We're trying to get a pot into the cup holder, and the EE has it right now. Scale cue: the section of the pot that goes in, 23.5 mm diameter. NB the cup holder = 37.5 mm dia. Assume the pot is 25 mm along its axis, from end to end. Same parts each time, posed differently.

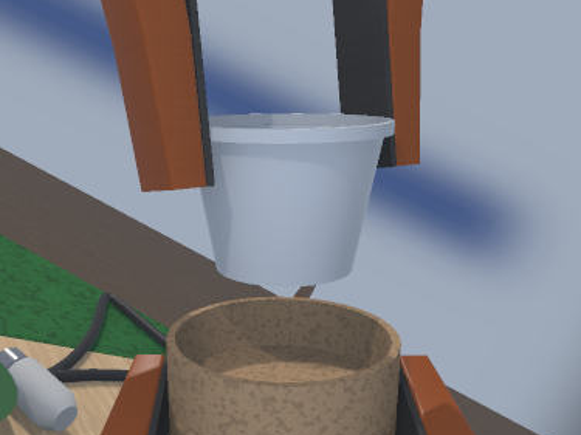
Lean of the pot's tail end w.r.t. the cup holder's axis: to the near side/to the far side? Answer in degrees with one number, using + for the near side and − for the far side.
0
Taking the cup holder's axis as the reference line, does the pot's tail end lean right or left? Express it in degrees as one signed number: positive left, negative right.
0
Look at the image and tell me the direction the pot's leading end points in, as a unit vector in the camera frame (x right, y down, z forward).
[0.01, 0.96, 0.28]
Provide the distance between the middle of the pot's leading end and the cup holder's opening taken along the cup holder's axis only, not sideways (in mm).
11.6 mm

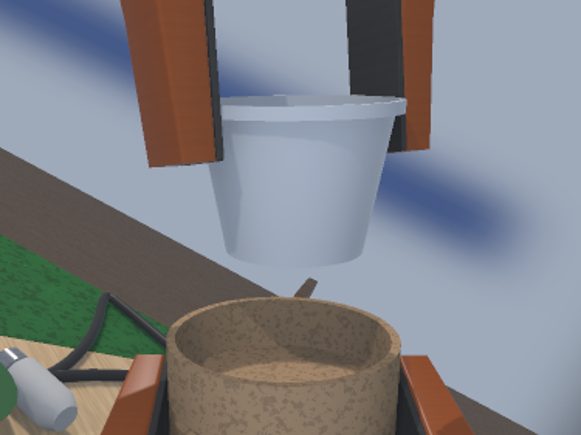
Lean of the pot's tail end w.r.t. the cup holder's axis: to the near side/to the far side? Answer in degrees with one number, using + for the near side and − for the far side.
0
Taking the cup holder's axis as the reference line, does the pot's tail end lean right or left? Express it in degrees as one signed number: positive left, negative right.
0
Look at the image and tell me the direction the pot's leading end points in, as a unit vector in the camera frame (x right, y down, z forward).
[0.02, 0.96, 0.28]
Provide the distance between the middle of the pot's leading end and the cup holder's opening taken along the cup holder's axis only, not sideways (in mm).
14.9 mm

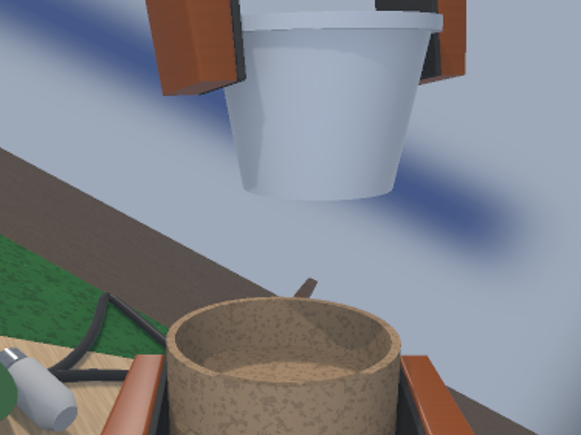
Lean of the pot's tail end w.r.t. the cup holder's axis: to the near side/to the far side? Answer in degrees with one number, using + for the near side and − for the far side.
0
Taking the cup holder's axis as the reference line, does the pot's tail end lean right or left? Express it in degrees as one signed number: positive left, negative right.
0
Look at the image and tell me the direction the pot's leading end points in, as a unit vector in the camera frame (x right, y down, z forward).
[0.01, 0.96, 0.28]
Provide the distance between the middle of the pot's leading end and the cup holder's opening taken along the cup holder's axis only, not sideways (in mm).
26.7 mm

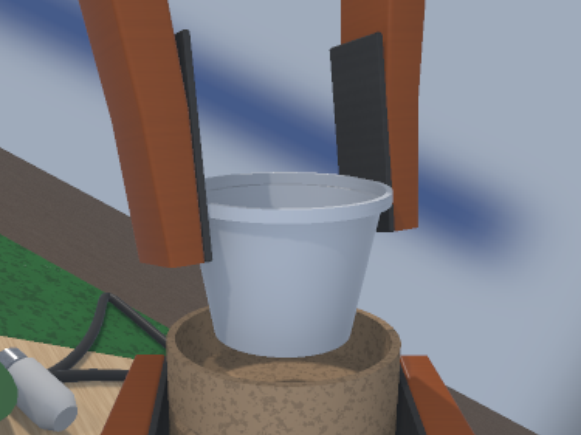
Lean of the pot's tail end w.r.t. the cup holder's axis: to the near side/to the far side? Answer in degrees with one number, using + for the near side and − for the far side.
0
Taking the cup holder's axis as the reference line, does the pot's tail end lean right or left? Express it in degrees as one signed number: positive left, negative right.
0
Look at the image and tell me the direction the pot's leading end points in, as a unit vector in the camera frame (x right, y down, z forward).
[0.01, 0.96, 0.28]
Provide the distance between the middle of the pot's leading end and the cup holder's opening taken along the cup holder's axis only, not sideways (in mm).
0.9 mm

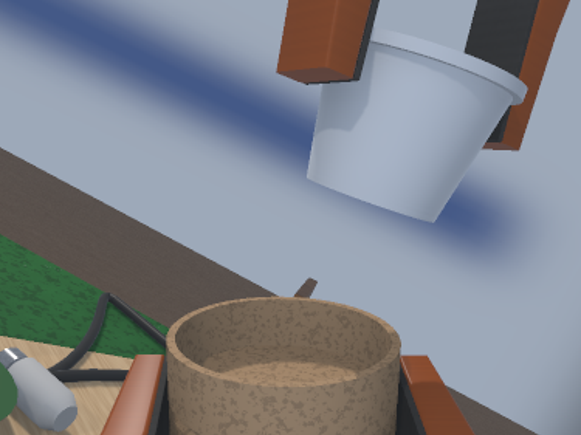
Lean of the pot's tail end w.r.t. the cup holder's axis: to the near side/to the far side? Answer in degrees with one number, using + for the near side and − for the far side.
-7
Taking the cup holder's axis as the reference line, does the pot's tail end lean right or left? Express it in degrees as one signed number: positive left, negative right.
-19
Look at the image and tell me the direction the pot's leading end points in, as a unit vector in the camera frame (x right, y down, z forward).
[-0.32, 0.93, 0.20]
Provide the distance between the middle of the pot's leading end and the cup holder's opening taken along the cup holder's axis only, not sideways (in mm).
22.3 mm

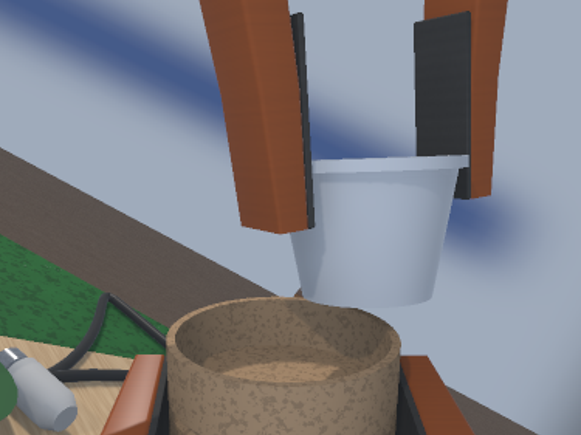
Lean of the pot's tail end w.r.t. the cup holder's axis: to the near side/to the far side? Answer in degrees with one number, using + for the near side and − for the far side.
-7
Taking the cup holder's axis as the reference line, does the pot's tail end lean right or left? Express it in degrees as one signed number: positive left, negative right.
+2
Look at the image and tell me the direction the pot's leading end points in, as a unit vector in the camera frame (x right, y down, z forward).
[0.03, 0.99, 0.15]
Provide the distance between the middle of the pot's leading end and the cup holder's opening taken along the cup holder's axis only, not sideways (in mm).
4.2 mm

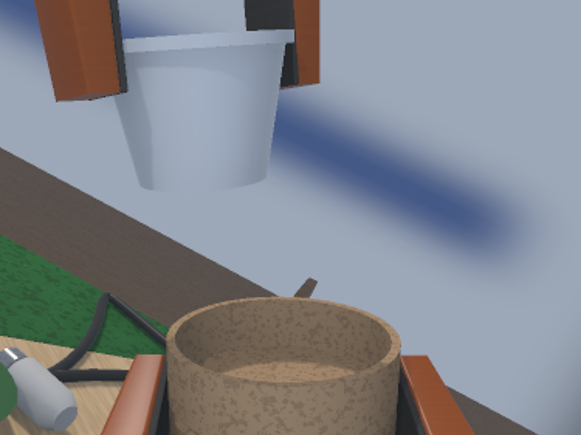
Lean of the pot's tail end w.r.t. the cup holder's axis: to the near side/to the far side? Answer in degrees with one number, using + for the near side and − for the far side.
+1
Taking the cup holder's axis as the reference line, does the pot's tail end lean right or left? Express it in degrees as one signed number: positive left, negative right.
+3
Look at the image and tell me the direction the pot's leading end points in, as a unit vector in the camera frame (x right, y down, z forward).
[0.06, 0.95, 0.30]
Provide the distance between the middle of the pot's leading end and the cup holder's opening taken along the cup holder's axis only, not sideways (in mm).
25.3 mm

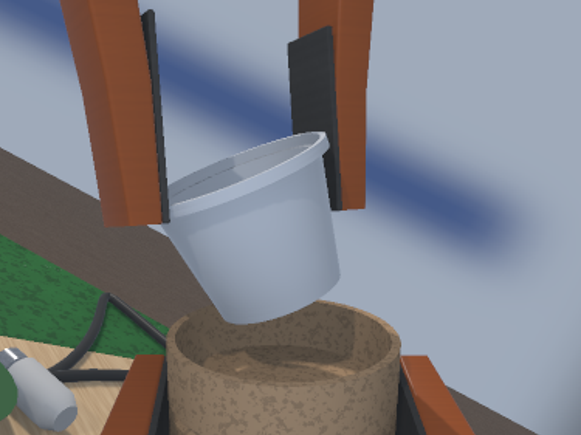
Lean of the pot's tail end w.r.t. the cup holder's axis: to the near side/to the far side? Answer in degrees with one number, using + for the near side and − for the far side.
+2
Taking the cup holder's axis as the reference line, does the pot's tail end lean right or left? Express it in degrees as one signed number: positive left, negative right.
+21
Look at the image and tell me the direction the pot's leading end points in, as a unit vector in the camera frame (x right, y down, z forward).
[0.37, 0.89, 0.26]
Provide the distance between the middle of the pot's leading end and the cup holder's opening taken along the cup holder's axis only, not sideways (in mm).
4.3 mm
